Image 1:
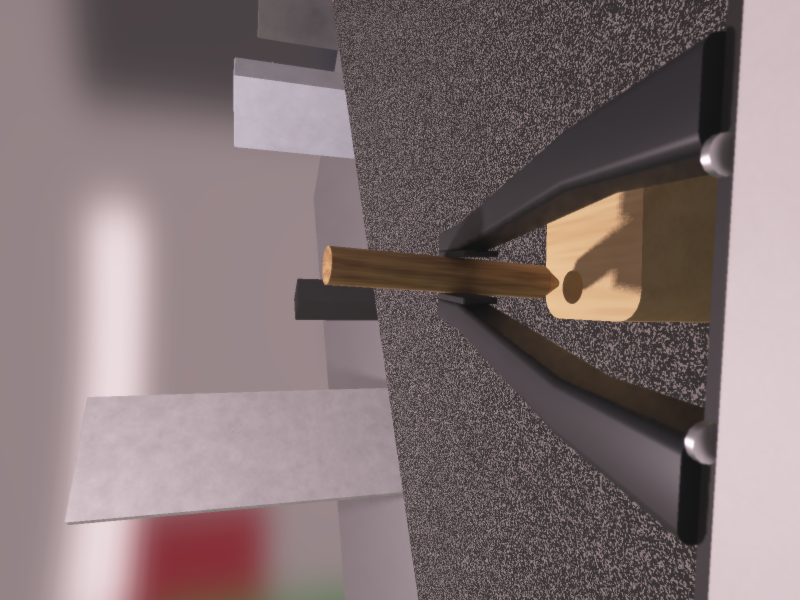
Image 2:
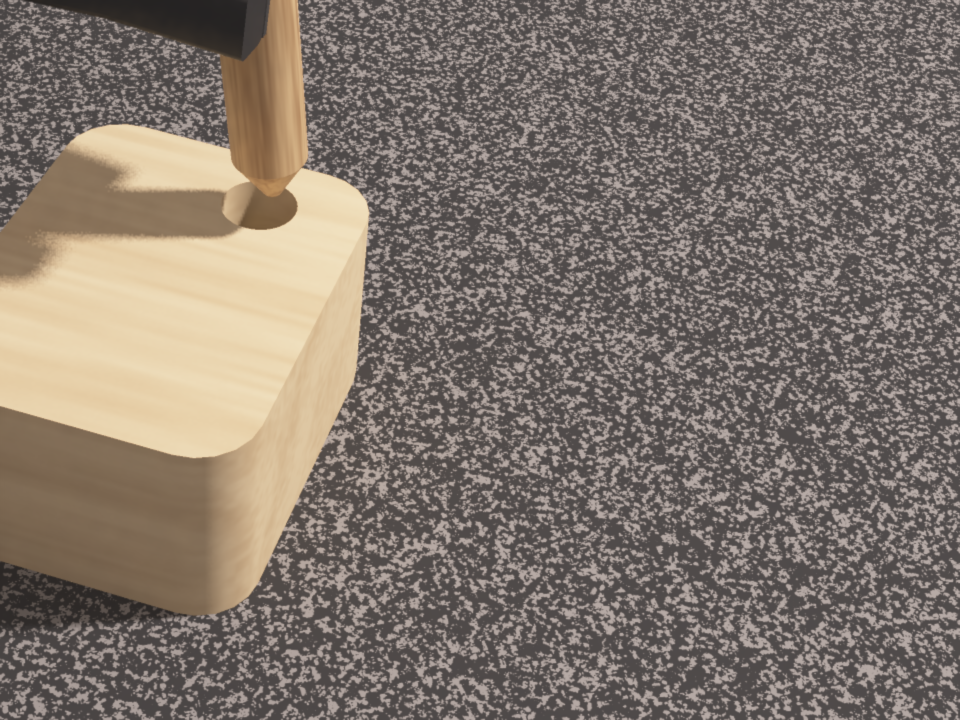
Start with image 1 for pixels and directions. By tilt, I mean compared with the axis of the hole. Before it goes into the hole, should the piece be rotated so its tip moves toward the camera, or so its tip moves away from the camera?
It should be rotated so its tip moves toward the camera.
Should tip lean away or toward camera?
toward
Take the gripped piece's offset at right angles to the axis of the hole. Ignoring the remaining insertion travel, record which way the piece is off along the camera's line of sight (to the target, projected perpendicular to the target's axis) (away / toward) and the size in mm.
Away, 2.8 mm
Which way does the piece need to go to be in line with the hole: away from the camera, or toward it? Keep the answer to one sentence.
It needs to go toward the camera.
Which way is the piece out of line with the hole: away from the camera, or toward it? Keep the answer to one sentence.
It is out of line away from the camera.
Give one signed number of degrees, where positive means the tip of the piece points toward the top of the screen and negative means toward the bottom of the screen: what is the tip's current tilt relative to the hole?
-2.1
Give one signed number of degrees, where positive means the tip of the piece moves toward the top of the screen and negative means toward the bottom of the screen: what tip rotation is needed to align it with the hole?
2.1
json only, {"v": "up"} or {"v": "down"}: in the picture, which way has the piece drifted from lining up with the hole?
{"v": "up"}
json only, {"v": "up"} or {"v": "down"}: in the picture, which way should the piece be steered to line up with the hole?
{"v": "down"}
